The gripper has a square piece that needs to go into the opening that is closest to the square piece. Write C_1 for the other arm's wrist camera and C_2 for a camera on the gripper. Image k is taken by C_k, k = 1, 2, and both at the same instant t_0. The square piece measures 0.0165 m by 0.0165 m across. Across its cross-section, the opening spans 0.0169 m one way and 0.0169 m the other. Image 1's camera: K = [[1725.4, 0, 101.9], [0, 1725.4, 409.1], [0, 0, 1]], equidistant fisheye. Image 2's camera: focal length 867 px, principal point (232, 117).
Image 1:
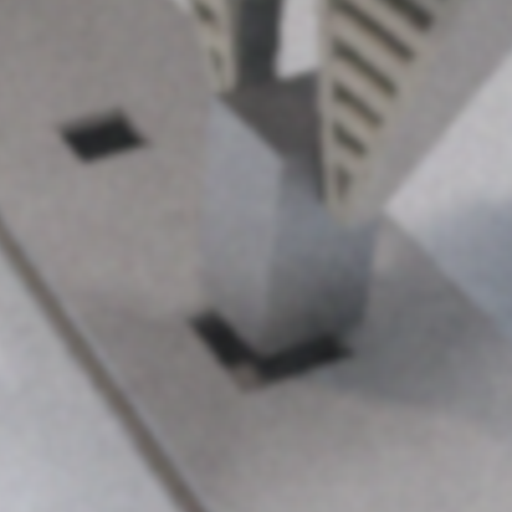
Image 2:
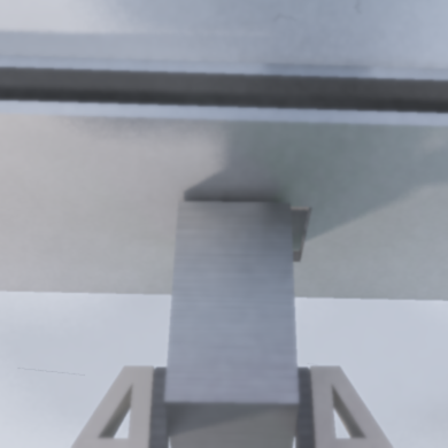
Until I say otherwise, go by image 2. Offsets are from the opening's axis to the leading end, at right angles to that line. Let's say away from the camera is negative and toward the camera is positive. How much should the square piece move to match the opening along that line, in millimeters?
-3.5 mm

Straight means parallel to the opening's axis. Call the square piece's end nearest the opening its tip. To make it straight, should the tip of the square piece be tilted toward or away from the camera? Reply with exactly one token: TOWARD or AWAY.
TOWARD

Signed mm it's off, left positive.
2.9 mm

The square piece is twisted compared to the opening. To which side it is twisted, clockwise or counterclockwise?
Counterclockwise

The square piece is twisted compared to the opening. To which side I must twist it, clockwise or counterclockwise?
Clockwise

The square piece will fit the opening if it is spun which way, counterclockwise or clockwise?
clockwise
